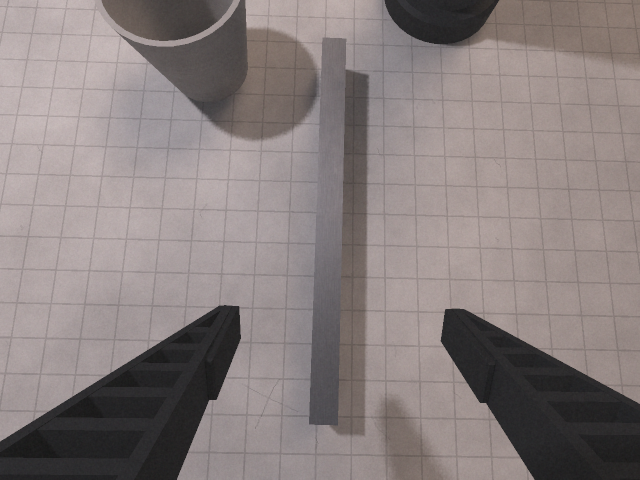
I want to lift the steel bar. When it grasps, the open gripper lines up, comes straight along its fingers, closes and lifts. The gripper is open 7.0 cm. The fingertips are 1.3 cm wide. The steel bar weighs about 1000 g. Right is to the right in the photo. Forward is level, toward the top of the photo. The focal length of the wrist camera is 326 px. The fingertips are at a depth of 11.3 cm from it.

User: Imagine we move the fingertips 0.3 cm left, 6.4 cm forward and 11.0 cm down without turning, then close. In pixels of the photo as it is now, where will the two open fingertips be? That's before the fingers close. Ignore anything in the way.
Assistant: (274, 215) and (372, 216)

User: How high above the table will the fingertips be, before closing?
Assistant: 0.7 cm

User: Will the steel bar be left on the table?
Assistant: No
